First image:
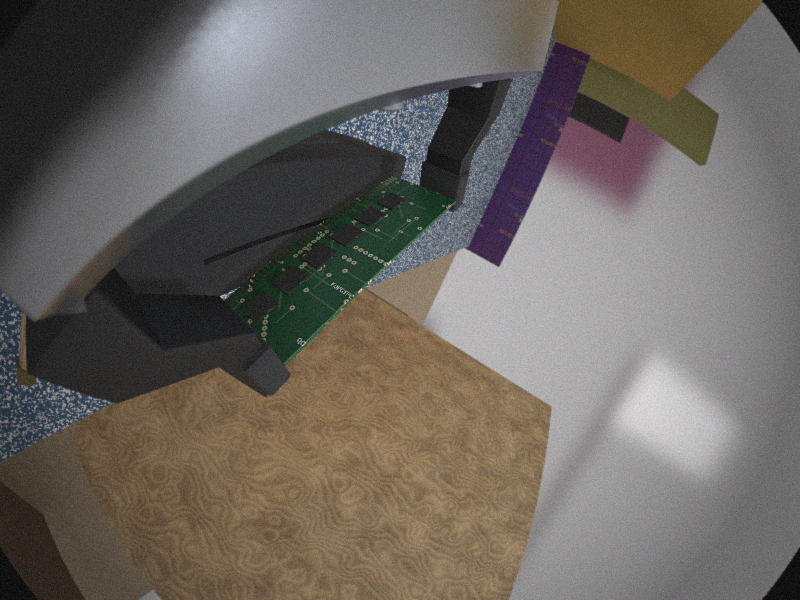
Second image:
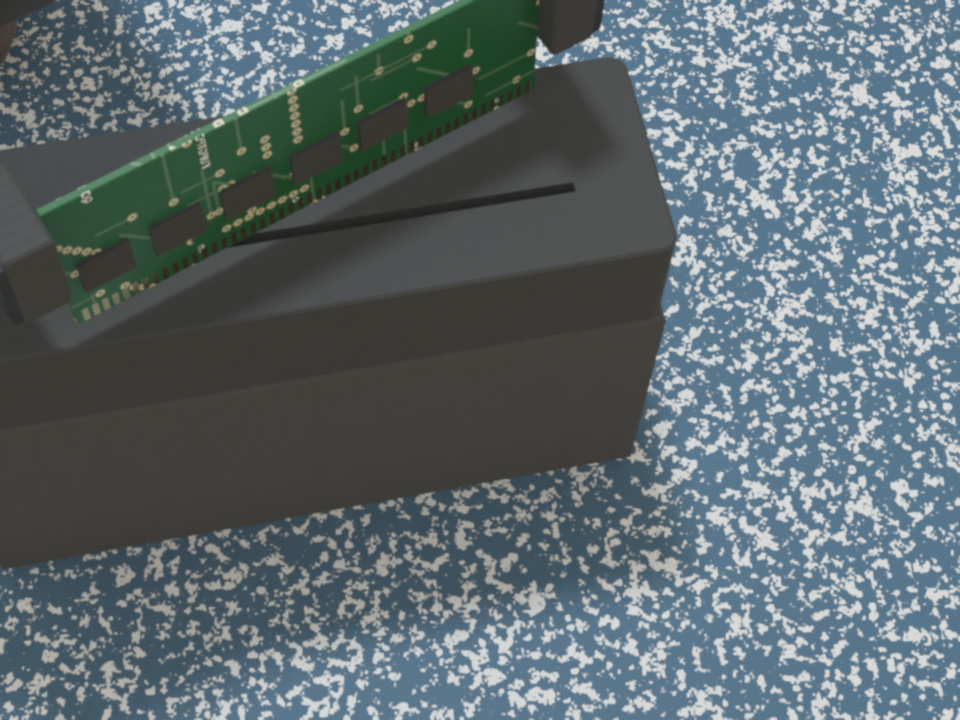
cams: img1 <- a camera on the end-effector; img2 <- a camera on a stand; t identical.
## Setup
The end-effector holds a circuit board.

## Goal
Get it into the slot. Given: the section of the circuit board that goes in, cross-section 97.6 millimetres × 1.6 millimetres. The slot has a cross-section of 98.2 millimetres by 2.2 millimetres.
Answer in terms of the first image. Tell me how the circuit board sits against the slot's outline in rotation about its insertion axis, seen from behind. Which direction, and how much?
Counterclockwise, 21 degrees
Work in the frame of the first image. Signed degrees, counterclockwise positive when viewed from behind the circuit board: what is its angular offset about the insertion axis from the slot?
+21
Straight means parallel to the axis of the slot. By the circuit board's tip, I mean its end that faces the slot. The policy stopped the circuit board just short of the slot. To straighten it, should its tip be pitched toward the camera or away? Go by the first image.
Its tip should be pitched toward the camera.
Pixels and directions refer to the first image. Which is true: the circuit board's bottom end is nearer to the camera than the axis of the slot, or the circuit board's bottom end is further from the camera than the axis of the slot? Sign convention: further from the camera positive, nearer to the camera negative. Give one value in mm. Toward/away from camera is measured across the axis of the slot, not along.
-2.2
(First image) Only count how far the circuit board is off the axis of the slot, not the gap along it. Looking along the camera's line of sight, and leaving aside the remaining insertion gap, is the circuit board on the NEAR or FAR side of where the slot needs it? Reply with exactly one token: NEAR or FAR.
NEAR
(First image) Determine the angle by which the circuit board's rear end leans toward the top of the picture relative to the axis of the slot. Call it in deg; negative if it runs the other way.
1
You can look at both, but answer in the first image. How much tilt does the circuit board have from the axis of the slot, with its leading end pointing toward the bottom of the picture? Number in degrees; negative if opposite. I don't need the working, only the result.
1
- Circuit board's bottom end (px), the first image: (319, 225)
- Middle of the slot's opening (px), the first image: (310, 224)
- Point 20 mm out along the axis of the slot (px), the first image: (344, 244)
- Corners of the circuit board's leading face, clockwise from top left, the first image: (227, 297), (389, 177), (389, 180), (229, 300)
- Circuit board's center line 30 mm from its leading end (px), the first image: (376, 256)
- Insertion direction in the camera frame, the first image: [-0.81, -0.50, 0.30]
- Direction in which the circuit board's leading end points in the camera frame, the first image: [-0.81, -0.48, 0.34]
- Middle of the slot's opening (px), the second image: (321, 227)
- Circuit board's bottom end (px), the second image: (312, 200)
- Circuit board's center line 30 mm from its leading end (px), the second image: (300, 103)
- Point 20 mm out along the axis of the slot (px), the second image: (316, 170)
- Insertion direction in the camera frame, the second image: [-0.04, 0.45, 0.89]
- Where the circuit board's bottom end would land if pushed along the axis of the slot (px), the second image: (313, 217)
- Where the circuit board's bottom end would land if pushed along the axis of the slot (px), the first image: (309, 220)
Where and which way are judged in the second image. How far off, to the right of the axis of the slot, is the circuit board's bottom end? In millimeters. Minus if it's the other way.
-1.2
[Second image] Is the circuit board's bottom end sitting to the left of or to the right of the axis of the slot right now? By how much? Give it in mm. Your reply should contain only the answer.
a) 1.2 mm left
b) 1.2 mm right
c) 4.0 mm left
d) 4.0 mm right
a
